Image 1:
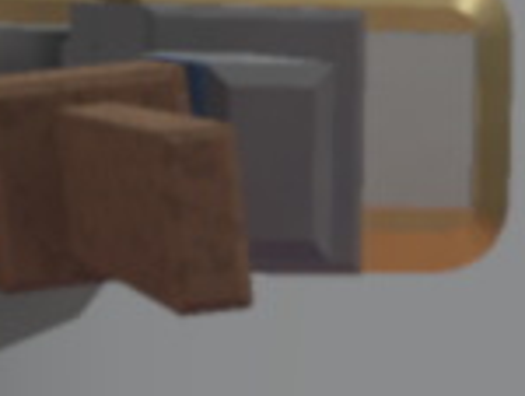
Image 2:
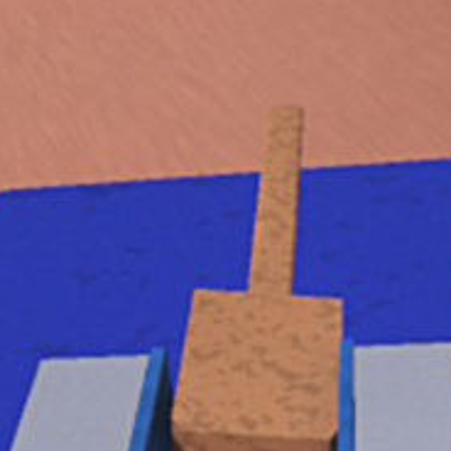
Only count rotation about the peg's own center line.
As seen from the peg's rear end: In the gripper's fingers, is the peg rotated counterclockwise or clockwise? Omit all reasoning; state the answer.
Clockwise

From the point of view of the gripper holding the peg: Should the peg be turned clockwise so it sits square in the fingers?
No
